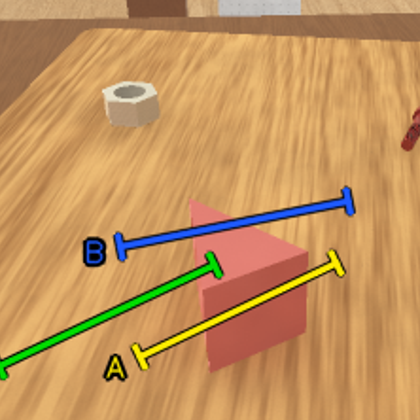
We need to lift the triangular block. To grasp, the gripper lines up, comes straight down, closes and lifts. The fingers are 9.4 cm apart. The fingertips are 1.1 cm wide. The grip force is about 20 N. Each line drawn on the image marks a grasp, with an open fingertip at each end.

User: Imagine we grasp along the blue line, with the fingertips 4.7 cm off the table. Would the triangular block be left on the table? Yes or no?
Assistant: Yes
